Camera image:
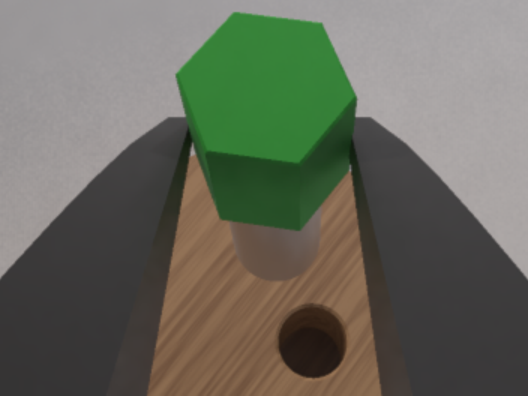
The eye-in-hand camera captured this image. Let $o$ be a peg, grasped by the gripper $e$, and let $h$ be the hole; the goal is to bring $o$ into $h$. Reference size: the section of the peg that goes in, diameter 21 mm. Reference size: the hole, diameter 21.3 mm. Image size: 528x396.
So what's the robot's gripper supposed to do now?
Tilt the peg's tail end 3 degrees down in the image, pivoting on its leading end. Shift the peg 10.8 mm right and 13.1 mm down in the image. Then guide it straight in.
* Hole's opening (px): (312, 341)
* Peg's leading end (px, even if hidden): (277, 240)
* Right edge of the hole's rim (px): (347, 341)
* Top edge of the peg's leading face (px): (277, 207)
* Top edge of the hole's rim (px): (312, 306)
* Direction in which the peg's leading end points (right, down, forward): [0.02, 0.48, 0.88]
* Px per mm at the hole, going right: 3.2
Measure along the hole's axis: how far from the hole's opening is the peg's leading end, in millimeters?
Unclear from nearly end-on: roughly 51 to 85 mm. A side view would help.
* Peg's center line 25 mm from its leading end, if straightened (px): (276, 214)
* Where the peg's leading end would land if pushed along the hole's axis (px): (277, 298)
